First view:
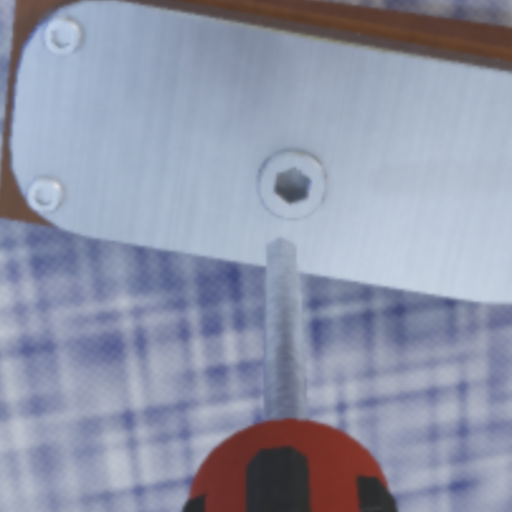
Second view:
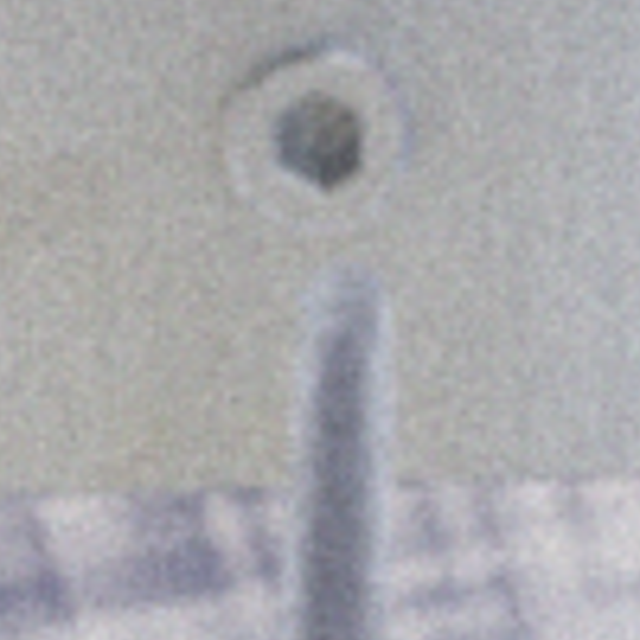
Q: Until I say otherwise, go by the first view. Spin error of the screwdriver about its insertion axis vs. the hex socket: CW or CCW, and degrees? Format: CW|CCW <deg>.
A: CCW 10
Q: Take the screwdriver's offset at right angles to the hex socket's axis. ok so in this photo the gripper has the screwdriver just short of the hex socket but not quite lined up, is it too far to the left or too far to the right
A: too far to the left
